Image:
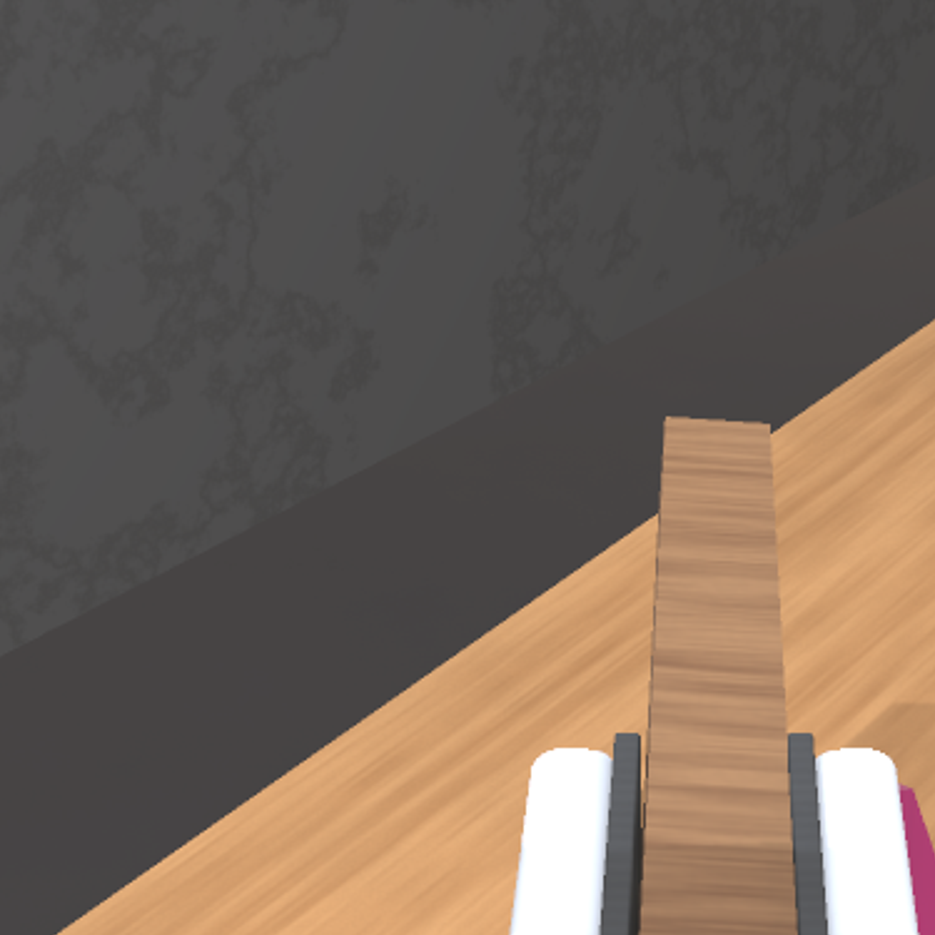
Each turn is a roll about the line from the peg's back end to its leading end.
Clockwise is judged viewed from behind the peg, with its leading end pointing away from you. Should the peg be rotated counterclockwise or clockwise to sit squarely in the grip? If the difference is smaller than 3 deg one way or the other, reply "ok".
Counterclockwise
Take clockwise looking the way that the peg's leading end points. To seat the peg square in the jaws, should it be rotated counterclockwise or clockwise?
Counterclockwise
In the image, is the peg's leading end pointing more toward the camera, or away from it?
Away
